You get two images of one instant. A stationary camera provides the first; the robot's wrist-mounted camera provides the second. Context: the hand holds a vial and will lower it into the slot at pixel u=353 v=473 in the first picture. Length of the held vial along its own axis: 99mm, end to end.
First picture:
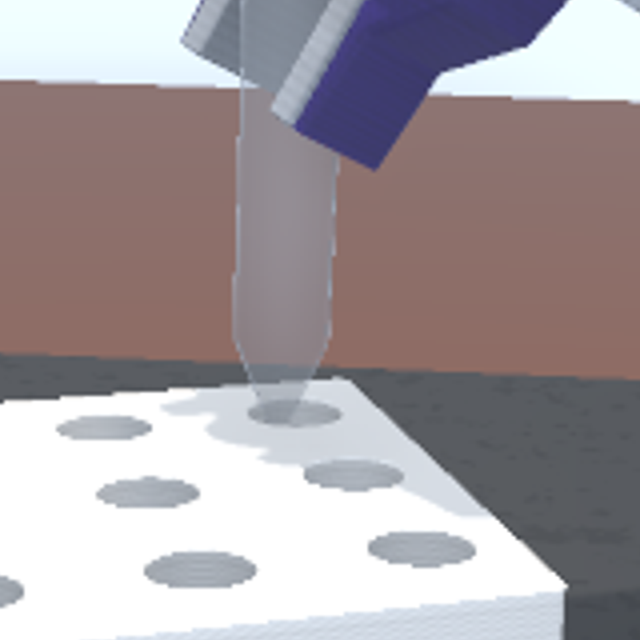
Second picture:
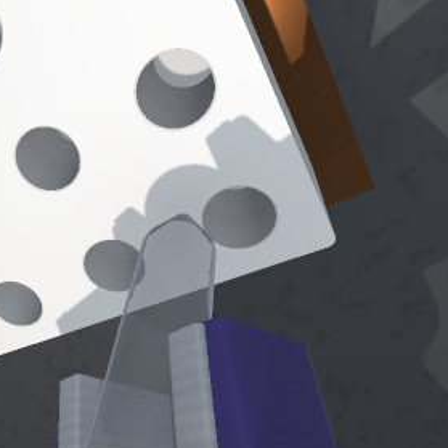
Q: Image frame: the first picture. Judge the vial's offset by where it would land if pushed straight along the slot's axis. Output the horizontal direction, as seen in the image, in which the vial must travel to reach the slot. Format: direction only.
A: right
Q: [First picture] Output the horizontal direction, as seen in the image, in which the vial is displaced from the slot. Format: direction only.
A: left
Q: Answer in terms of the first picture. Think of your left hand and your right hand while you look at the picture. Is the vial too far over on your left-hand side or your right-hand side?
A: It's too far over on the left-hand side.
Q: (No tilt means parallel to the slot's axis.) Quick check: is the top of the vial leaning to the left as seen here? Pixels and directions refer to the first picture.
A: No.
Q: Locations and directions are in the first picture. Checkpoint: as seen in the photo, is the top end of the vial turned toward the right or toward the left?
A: right
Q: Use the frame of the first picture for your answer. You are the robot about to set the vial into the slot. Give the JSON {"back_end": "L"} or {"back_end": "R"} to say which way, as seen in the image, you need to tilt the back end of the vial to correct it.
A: {"back_end": "L"}
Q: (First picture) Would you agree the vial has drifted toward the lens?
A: No
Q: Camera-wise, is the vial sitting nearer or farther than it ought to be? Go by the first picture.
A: farther
